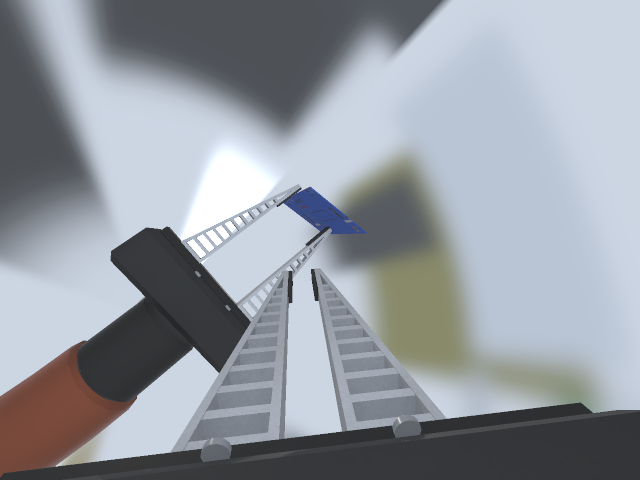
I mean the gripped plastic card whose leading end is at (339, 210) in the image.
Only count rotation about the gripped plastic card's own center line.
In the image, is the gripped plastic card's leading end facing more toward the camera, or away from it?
toward

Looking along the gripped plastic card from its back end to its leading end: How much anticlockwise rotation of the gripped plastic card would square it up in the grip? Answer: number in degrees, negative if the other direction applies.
17
